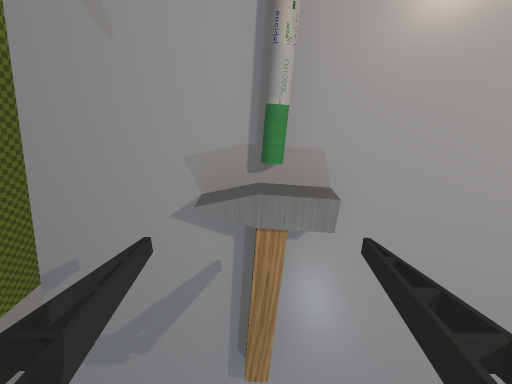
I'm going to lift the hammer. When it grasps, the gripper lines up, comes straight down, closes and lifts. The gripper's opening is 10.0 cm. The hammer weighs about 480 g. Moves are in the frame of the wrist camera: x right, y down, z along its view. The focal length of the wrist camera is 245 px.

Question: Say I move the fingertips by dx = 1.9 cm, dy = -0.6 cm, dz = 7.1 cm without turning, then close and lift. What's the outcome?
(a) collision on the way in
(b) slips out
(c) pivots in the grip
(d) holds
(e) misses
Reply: d

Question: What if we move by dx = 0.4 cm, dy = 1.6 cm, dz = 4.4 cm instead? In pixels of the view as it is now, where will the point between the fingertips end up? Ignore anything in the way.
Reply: (262, 254)

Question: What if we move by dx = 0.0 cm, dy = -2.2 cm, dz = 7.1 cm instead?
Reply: (256, 196)

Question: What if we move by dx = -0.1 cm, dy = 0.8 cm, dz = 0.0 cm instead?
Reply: (254, 261)

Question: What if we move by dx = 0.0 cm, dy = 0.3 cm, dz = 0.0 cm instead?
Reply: (256, 251)
